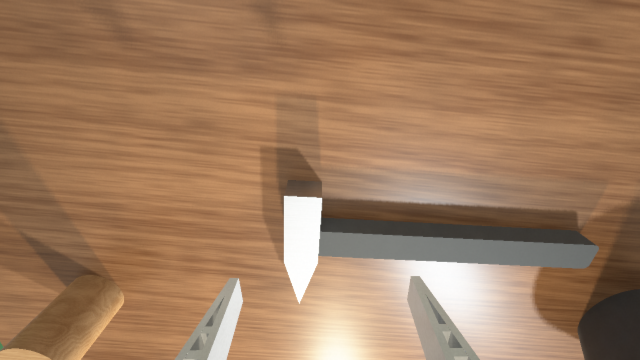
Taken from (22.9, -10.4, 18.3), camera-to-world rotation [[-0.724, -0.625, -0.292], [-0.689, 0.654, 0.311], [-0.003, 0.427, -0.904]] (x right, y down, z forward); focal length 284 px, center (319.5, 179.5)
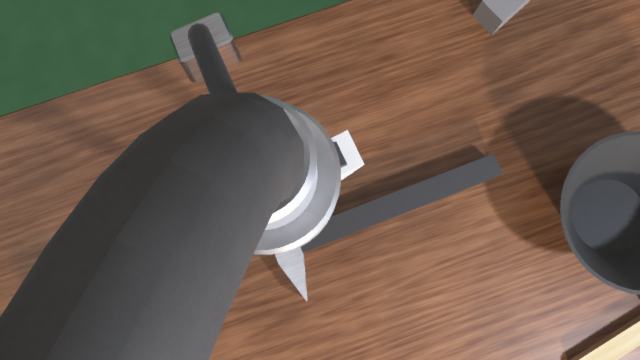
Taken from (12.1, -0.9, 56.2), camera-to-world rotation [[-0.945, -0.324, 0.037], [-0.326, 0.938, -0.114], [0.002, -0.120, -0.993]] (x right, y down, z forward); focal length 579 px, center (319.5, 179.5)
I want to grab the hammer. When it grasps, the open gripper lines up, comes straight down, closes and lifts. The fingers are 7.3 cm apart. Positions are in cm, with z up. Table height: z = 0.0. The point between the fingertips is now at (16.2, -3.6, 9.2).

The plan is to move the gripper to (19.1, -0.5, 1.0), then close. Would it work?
No.

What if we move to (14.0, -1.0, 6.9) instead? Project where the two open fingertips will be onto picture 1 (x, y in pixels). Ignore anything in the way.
(256, 303) and (386, 301)

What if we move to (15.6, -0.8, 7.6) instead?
(226, 300) and (365, 299)

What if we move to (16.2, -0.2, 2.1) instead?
(237, 236) and (342, 235)

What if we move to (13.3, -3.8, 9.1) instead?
(294, 317) and (451, 316)
